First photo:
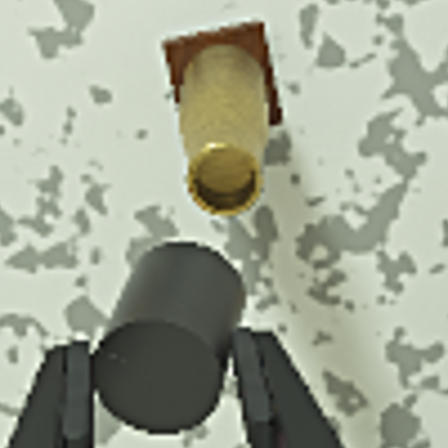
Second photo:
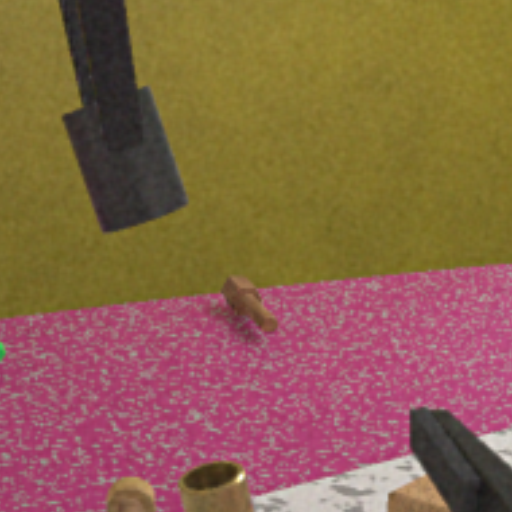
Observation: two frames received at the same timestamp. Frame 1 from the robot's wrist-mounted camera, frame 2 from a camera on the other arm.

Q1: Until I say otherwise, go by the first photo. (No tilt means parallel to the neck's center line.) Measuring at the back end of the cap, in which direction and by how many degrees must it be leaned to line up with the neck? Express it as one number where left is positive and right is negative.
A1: -8°
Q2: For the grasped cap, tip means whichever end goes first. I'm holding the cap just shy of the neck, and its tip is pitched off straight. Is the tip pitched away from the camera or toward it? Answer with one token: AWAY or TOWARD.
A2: TOWARD
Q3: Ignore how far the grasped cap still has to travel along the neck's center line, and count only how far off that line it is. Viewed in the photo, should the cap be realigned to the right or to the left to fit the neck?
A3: Right
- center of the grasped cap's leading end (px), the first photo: (186, 294)
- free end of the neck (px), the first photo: (225, 181)
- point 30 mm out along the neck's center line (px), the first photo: (225, 253)
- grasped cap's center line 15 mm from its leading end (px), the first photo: (164, 357)
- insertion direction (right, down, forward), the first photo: [-0.06, -0.43, 0.90]
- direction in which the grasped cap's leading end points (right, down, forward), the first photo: [0.09, -0.50, 0.86]
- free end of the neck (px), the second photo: (210, 476)
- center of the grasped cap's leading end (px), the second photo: (145, 218)
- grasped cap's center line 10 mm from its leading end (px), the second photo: (125, 157)
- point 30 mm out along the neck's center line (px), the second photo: (169, 307)
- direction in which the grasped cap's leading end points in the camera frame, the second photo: [0.31, 0.90, 0.30]
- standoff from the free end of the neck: 44 mm
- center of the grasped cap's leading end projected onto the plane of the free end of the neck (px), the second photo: (206, 464)
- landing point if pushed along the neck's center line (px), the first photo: (193, 180)
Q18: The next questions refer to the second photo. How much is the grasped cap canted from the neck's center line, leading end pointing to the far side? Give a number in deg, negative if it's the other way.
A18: -8
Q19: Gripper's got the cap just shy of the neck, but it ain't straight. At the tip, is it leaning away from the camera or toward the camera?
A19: Toward
